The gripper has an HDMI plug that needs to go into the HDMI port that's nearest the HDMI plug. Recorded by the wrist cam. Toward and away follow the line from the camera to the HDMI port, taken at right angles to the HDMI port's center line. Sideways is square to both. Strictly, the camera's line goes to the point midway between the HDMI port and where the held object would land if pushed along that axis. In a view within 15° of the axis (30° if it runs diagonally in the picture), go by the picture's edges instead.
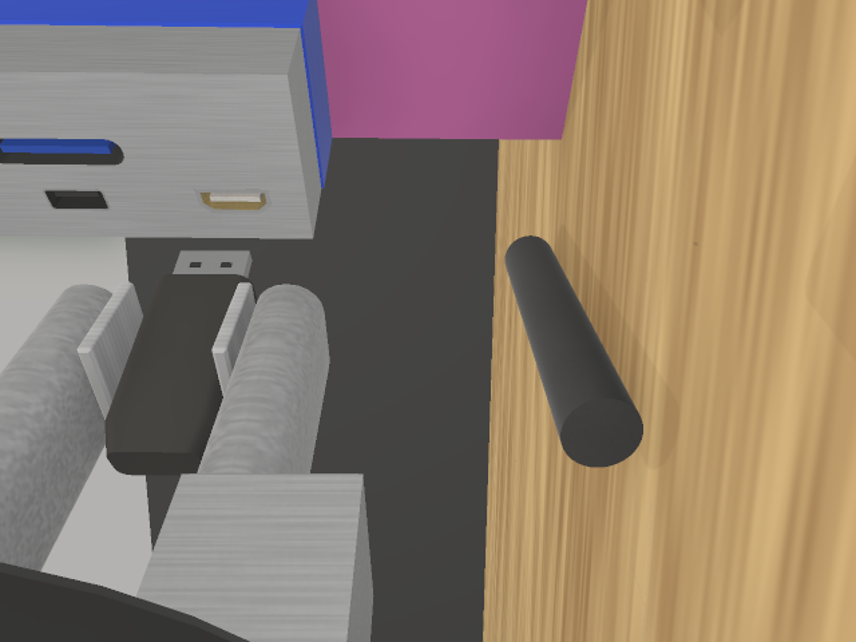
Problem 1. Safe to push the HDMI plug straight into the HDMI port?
Yes. It's lined up and straight, so slide it straight in.
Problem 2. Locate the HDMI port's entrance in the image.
(234, 201)
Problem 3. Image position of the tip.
(218, 258)
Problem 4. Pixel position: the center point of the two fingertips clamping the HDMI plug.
(199, 333)
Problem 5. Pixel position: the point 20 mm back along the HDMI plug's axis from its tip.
(195, 332)
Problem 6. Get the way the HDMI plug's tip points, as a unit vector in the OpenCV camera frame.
[0.01, -0.76, 0.65]
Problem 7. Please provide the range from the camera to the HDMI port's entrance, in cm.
16.0 cm
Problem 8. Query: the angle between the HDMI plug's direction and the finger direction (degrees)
13
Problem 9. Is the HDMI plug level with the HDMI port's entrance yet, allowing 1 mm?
No
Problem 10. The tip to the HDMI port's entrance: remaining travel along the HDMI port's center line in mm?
18.2 mm
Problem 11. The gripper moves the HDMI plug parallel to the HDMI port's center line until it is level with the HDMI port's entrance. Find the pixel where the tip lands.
(234, 201)
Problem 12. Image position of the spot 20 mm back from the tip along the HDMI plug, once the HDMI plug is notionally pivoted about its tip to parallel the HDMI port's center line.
(195, 332)
